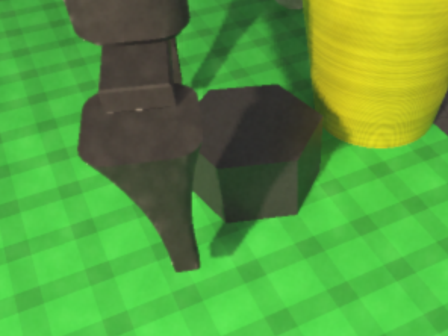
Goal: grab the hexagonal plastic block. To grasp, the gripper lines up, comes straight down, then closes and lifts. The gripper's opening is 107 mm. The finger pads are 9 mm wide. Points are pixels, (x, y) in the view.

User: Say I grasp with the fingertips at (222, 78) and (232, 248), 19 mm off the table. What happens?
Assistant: It's held firmly, and lifts cleanly.
